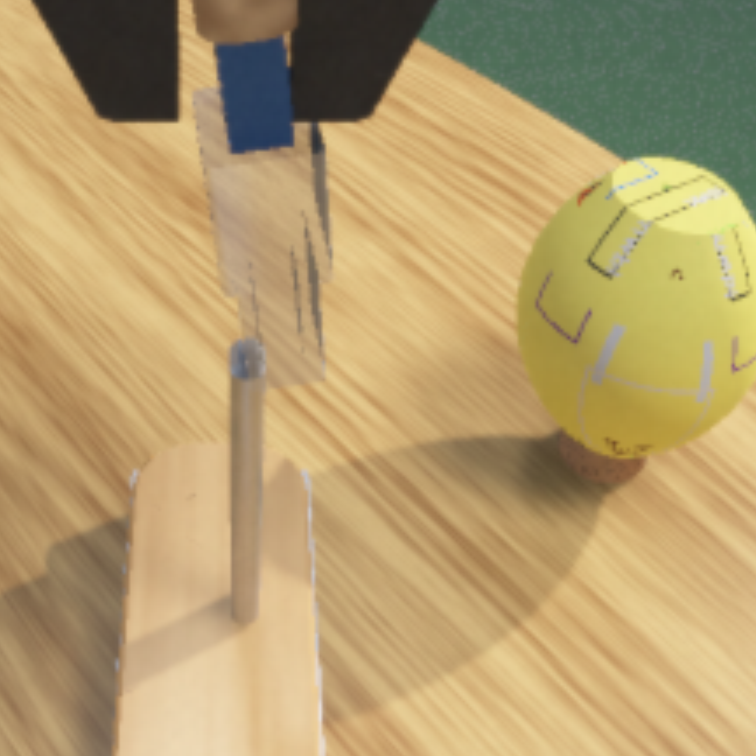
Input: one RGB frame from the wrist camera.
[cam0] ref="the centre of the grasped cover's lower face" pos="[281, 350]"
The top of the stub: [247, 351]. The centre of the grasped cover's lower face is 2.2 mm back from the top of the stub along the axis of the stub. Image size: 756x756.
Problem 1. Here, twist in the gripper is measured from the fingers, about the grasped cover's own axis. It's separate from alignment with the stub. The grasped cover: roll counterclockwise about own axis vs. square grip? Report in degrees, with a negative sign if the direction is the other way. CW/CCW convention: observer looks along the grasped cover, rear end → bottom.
6
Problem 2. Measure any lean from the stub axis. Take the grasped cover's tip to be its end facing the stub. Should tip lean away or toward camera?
toward
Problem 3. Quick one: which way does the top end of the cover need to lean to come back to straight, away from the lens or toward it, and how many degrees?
Away from the lens, 6°
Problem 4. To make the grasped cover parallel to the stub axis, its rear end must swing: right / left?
Right
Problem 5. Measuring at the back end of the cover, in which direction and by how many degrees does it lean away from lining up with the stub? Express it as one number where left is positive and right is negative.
+6°
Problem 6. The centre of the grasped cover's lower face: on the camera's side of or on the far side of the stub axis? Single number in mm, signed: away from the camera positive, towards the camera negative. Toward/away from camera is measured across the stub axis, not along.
-2.0
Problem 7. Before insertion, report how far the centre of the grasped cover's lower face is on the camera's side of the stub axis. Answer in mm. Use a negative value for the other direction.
2.0
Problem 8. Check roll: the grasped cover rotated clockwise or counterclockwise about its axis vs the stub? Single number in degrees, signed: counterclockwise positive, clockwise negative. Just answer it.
6
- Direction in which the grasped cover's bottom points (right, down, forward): [0.10, 0.60, 0.79]
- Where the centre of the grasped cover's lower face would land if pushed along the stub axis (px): [280, 364]
